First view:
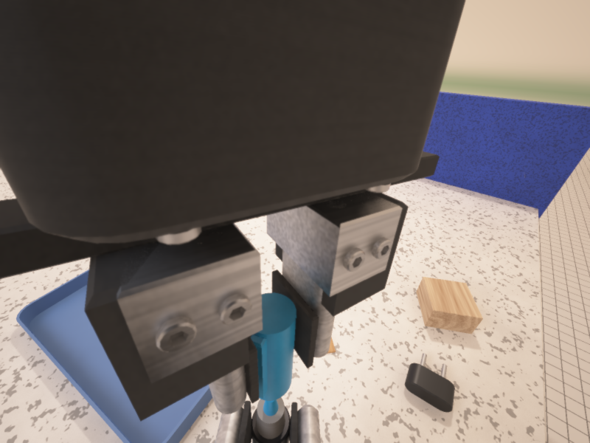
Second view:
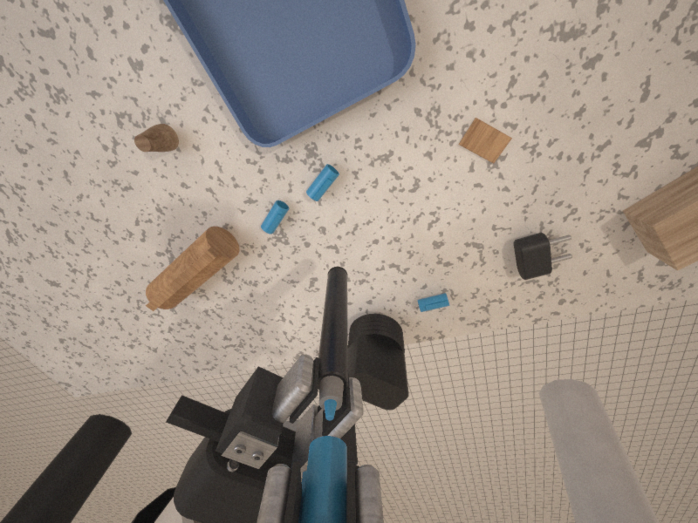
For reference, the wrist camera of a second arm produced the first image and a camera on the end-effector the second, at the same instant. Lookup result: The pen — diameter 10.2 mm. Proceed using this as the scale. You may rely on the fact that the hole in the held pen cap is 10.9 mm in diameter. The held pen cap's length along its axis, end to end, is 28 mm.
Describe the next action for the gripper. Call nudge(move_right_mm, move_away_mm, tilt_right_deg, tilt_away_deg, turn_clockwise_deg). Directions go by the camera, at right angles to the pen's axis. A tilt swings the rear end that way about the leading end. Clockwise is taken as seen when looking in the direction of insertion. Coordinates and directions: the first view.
nudge(0.0, 0.0, 0, 0, 0)

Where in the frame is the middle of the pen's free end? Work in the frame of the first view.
(270, 397)

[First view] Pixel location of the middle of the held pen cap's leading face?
(270, 377)

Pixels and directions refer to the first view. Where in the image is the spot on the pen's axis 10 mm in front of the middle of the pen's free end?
(270, 379)

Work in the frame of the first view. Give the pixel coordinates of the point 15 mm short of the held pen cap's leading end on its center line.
(270, 346)

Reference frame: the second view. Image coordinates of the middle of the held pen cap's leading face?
(328, 447)

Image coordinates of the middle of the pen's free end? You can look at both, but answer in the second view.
(329, 417)

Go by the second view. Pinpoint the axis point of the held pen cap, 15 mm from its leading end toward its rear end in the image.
(325, 497)

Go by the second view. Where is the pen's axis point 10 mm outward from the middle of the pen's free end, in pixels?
(328, 444)

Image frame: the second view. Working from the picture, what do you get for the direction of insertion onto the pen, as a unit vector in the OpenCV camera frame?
[-0.01, -0.44, 0.90]

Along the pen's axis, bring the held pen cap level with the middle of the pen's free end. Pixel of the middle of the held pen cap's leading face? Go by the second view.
(329, 417)

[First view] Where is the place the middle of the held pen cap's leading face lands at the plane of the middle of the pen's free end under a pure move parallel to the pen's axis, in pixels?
(270, 397)
